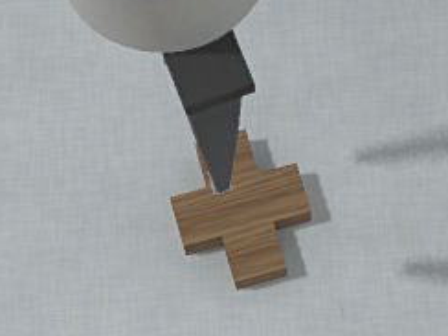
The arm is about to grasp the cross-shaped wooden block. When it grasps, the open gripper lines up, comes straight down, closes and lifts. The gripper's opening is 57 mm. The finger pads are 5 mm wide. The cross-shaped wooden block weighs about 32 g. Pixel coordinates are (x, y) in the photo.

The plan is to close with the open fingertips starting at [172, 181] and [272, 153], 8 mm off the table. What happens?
It's held firmly, and lifts cleanly.
